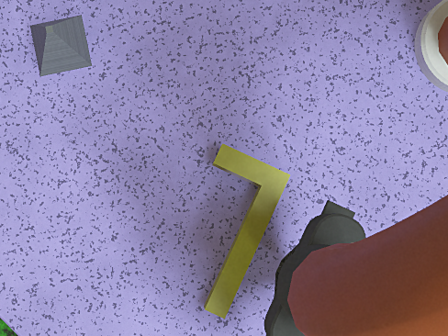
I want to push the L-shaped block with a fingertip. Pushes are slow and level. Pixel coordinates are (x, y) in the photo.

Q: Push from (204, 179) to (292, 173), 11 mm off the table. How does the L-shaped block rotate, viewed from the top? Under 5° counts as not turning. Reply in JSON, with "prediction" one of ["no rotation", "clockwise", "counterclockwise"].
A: {"prediction": "clockwise"}
